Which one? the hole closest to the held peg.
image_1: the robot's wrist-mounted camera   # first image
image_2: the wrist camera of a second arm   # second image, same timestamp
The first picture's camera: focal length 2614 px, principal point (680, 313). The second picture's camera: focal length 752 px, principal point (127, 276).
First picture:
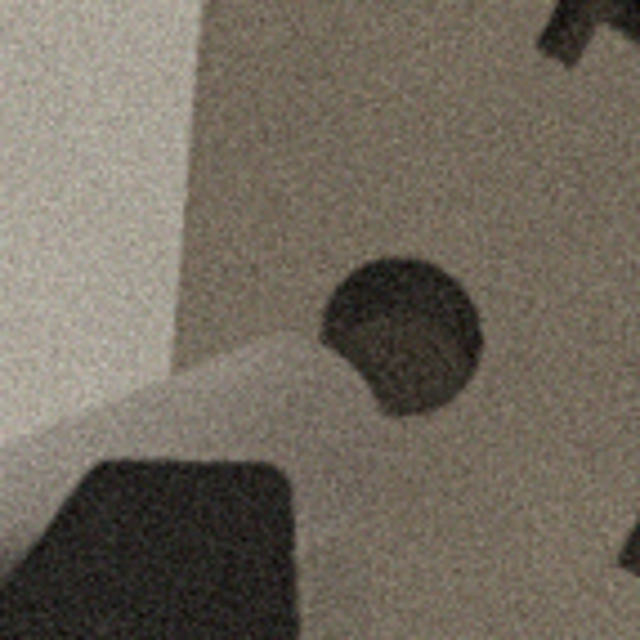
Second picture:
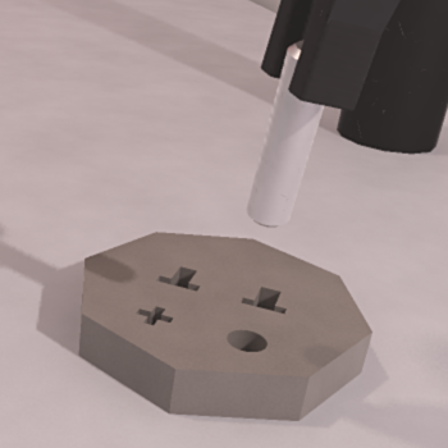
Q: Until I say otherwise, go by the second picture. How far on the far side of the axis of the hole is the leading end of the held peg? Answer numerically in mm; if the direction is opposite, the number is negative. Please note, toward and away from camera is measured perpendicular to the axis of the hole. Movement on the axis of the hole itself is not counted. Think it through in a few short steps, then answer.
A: The second picture: tip at (266, 217), hole at (246, 340)
The first picture: tip at (300, 433), hole at (401, 337)
Let g be the gap along the axis, d the offset away from the second picture's camera, and s the offset to the right in the second picture
s ≈ -1.1 mm
In the second picture it looks 36.5 mm out along the axis: 0.86 g + 0.52 d = 36.5
In the first picture it looks -0.7 mm across the axis (right is positive): 0.94 d + 0.35 s = -0.7
Solving: g = 42.6 mm, d = -0.3 mm
Final answer: -0.3

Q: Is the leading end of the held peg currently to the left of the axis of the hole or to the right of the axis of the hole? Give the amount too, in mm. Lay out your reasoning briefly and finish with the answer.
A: Tip at (266, 217), hole at (246, 340)
Gap along the axis ≈ 42.9 mm
Pushed straight in, it lands at (243, 340)
Its miss has a component of 3.6 px left
Scale that way ≈ 3.17 px/mm
Offset = 3.6 / 3.17 = 1.1 mm
Final answer: left, 1.1 mm

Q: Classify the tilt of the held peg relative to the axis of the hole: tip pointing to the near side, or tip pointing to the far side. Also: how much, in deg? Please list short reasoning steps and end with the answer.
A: If it were straight, the held peg would be seen about 68° from end-on
It's seen about 57° from end-on
Its tail end leans 68 - 57 = 11° to the near side, so its tip points to the far side
Final answer: far side, 11°

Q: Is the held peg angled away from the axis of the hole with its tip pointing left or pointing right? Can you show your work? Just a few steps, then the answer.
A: Tip at (266, 217)
30 mm back along its center line: (292, 126)
If it were straight, that would be at (285, 117)
The difference has a component of 8.1 px right
At about 3.73 px/mm, that's 8.1 / 3.73 = 2.2 mm
Its tail end leans asin(2.2 / 30) = 4° that way, so its tip points left
Final answer: left
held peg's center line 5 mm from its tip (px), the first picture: (268, 449)
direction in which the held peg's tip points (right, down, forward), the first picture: [0.25, -0.15, 0.96]
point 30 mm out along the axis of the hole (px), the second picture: (263, 257)
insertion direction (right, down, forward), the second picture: [-0.09, 0.88, 0.46]
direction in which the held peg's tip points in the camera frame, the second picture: [-0.11, 0.77, 0.63]
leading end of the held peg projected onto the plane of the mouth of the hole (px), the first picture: (402, 322)
